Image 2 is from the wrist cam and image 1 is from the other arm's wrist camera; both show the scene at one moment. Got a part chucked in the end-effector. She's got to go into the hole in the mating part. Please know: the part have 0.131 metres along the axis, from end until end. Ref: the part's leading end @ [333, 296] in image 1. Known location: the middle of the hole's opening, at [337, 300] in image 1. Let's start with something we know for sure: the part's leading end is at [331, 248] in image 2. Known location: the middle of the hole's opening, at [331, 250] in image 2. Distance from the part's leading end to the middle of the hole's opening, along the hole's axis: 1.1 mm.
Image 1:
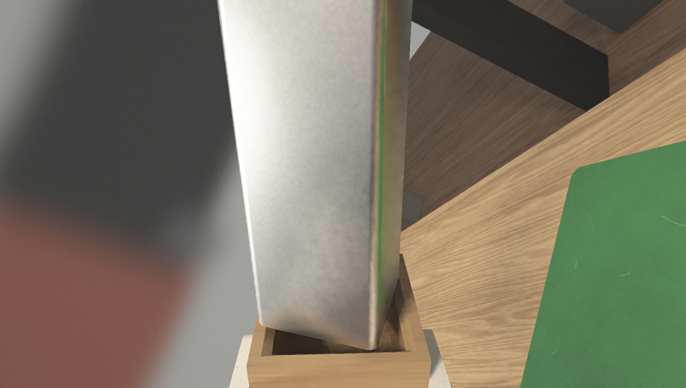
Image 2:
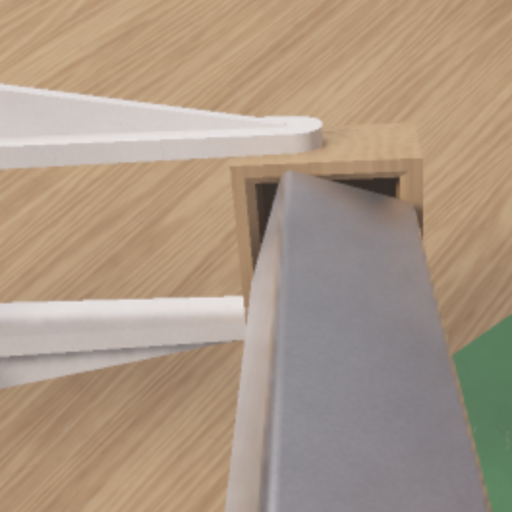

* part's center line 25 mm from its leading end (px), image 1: [330, 214]
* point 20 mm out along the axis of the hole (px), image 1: [335, 237]
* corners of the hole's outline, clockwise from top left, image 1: [283, 266], [388, 263], [406, 345], [270, 349]
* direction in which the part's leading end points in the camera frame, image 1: [0.02, 0.90, 0.43]
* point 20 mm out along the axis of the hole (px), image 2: [331, 290]
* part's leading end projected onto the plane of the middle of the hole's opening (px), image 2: [331, 246]
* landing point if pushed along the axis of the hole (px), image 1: [333, 300]
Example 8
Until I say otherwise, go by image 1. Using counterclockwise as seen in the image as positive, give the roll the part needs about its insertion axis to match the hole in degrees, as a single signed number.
18.7
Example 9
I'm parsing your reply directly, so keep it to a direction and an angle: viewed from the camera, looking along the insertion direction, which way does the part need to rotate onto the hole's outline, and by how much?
counterclockwise 18.7°
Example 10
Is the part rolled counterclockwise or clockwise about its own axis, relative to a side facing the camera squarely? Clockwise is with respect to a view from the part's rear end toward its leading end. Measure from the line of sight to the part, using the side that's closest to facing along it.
clockwise
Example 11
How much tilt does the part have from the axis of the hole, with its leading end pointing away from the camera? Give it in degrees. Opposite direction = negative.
-0.9
